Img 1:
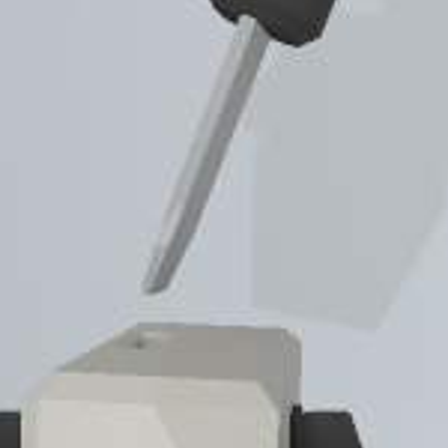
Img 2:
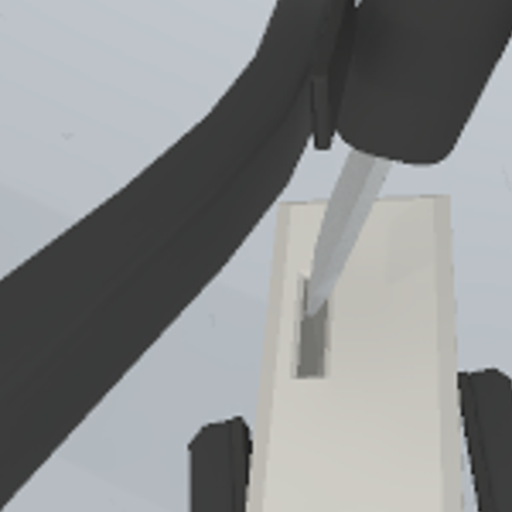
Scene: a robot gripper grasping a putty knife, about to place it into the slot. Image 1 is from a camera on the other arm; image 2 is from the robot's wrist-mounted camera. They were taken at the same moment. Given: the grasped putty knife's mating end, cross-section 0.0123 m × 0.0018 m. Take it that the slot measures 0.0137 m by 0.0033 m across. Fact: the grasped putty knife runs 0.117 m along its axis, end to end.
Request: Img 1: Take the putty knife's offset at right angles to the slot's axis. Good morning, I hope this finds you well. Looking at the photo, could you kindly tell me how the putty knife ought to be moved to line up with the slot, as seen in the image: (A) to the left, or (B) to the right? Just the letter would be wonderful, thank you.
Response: A
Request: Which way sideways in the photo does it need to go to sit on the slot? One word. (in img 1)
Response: left
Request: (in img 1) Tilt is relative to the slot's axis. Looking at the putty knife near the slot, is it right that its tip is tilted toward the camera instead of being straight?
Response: No
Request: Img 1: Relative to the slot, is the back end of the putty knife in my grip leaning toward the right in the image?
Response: Yes
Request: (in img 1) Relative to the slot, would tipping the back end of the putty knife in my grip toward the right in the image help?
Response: No
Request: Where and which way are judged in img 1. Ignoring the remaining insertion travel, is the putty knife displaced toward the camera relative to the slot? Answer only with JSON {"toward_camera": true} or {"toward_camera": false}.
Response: {"toward_camera": false}
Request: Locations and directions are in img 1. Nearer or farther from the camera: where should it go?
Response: nearer
